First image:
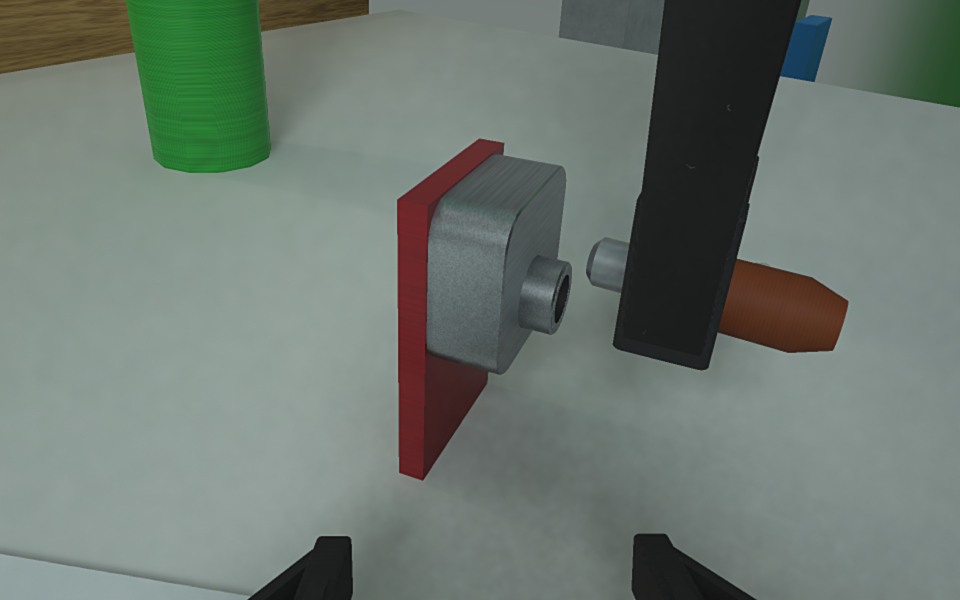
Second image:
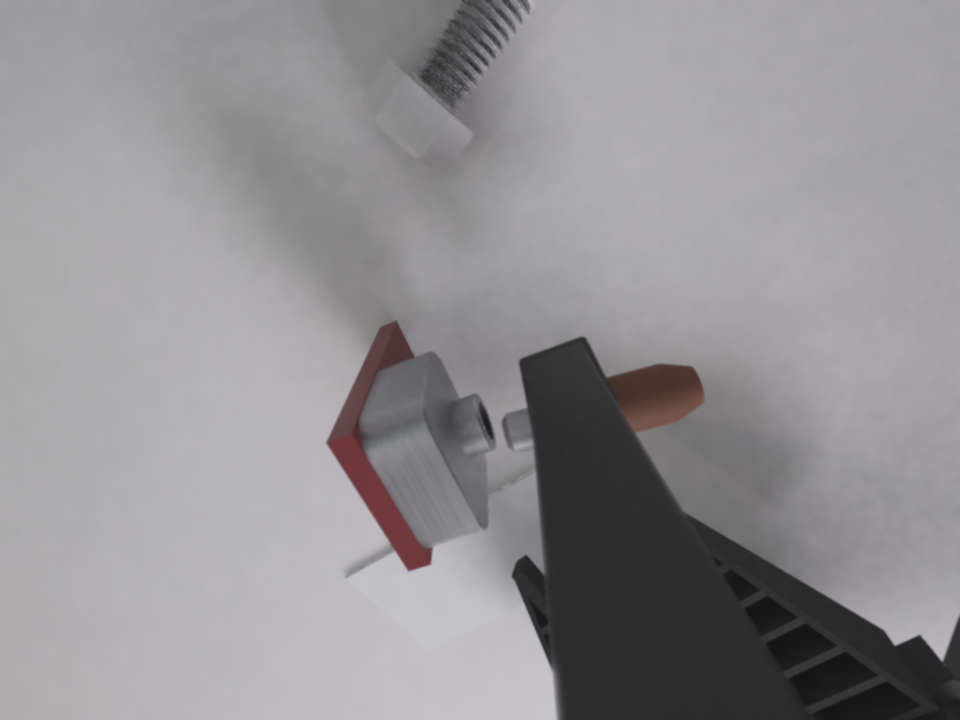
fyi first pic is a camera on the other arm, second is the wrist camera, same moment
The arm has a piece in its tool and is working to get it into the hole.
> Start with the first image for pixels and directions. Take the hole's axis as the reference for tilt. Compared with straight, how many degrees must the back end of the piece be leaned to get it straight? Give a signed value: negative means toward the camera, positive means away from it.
+4°
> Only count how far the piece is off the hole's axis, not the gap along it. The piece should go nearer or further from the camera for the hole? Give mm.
Further, 4.6 mm.
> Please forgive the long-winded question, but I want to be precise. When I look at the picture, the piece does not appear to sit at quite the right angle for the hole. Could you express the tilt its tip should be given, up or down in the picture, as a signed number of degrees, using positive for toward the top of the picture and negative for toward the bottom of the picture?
-3°
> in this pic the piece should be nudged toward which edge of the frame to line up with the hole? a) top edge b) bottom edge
b
